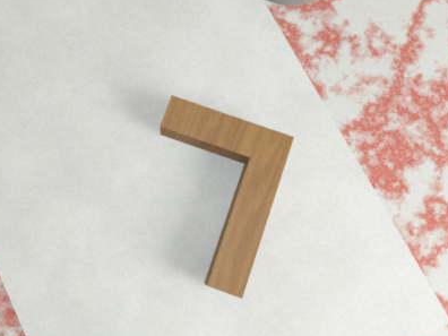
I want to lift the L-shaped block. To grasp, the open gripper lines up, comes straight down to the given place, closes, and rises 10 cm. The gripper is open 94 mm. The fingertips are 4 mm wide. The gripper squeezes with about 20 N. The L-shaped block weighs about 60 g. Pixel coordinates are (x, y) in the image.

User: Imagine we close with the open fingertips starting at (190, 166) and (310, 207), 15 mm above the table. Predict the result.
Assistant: It's held firmly, and lifts cleanly.
